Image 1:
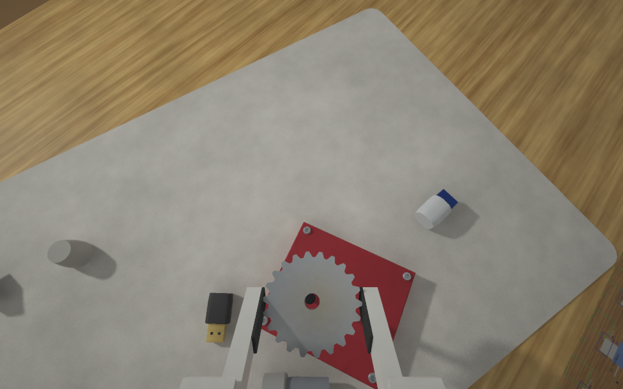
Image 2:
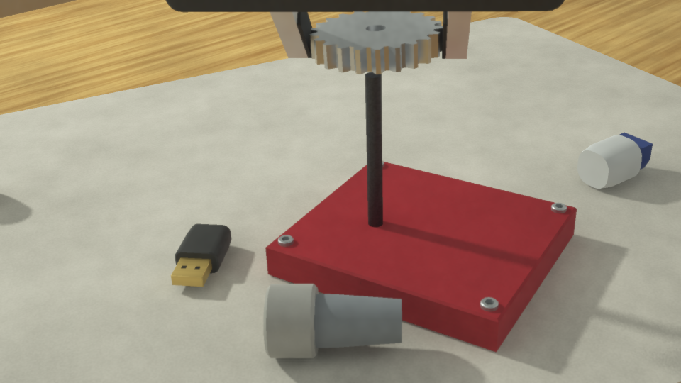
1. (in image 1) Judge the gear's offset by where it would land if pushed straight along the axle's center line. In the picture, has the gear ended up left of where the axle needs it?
No
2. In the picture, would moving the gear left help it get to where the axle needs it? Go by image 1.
Yes
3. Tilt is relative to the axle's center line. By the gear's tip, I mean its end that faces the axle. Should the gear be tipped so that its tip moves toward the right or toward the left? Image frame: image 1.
Its tip should move toward the left.
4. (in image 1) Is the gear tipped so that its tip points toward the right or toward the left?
Its tip points toward the right.
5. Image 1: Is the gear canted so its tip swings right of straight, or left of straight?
Right
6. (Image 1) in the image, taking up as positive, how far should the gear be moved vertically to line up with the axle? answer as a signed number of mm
+1.1 mm
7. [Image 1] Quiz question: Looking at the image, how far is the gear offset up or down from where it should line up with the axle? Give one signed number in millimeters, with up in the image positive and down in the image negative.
-1.1 mm
